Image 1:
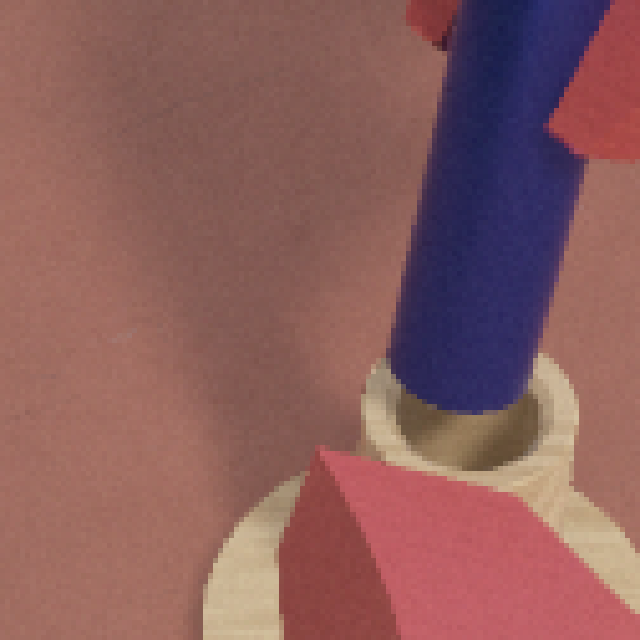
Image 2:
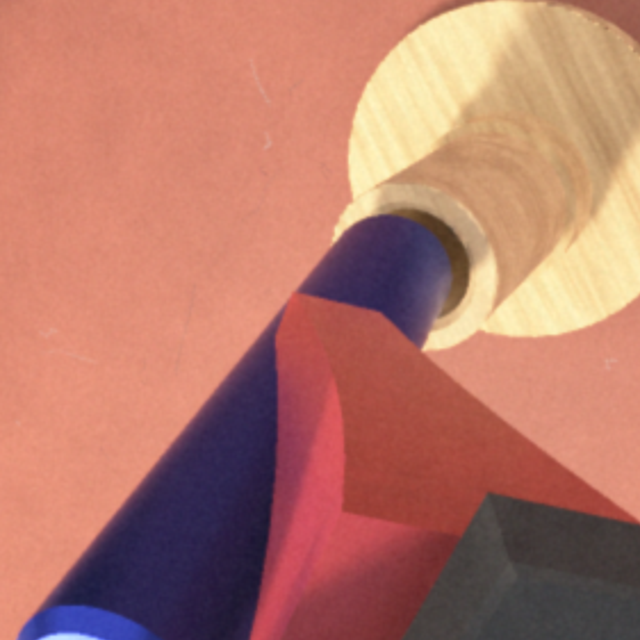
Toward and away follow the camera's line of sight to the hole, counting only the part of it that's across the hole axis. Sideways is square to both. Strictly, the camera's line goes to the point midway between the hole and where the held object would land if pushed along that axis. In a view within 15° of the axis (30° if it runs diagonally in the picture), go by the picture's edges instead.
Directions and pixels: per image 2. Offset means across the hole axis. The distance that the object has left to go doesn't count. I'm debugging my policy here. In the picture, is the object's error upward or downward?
Upward
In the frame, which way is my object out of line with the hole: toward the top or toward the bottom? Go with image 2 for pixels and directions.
top
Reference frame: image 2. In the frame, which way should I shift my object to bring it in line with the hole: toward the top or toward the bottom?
bottom
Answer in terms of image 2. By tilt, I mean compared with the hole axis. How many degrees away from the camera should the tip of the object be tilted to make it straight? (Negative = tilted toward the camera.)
-6°
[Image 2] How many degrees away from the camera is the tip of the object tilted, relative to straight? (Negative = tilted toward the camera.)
6°
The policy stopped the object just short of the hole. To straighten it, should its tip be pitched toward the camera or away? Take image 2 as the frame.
Its tip should be pitched toward the camera.
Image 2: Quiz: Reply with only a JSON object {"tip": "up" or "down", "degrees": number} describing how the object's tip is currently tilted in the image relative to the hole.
{"tip": "up", "degrees": 9}
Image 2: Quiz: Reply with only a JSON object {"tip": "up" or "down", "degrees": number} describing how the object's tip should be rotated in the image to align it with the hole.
{"tip": "down", "degrees": 9}
